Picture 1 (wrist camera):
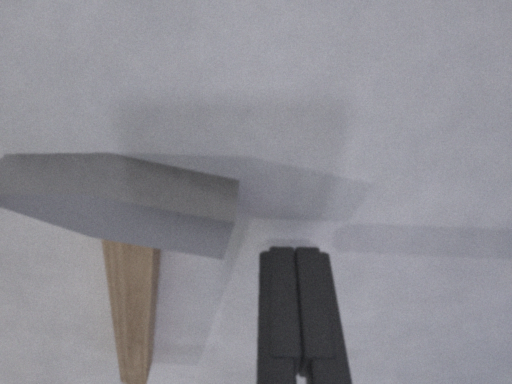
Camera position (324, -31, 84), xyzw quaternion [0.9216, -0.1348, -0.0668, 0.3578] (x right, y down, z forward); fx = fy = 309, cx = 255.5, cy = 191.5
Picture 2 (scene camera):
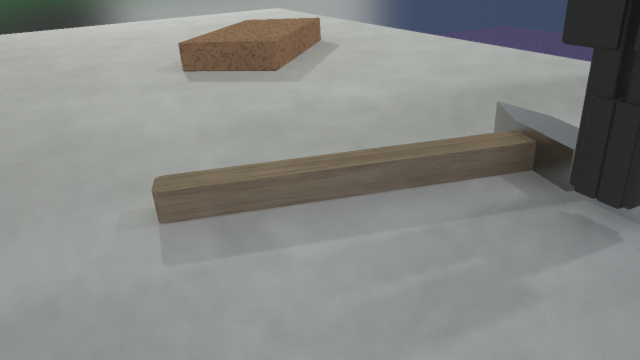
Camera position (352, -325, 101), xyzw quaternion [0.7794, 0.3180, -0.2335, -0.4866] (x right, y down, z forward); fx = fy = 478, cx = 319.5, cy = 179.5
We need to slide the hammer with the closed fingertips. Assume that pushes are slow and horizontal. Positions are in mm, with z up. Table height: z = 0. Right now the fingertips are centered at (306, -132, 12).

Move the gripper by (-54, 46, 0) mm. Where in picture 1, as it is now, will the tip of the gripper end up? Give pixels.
(104, 206)

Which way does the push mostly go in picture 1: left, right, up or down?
left

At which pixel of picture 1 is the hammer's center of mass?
(138, 225)

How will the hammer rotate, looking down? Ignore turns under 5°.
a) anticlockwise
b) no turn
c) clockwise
a
